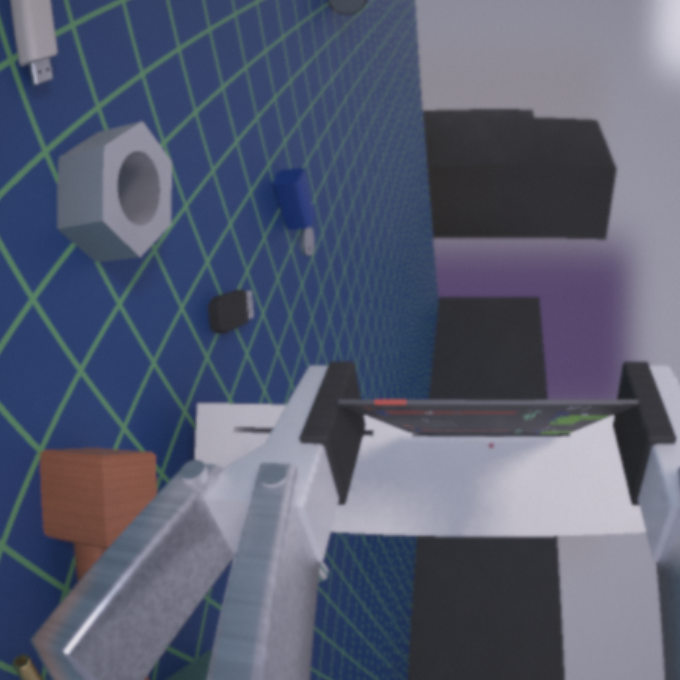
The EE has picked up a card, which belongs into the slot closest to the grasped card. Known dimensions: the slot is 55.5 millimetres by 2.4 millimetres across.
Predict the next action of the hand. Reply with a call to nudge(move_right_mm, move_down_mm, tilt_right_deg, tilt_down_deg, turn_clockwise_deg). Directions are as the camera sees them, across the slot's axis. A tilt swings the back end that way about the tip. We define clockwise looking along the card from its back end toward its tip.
nudge(0.3, 0.1, 0, 0, 0)

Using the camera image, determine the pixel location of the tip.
(490,432)

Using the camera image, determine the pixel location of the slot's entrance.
(491,434)

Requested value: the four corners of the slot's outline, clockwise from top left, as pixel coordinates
(411,430), (570,430), (570,437), (411,437)

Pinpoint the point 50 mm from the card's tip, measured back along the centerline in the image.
(489,419)

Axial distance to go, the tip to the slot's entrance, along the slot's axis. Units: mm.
Unclear when looking along the axis: about 5 to 25 mm. A look from the side would help.

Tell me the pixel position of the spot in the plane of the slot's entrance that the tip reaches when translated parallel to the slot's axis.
(490,433)

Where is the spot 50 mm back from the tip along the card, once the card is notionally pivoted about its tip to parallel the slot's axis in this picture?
(488,418)
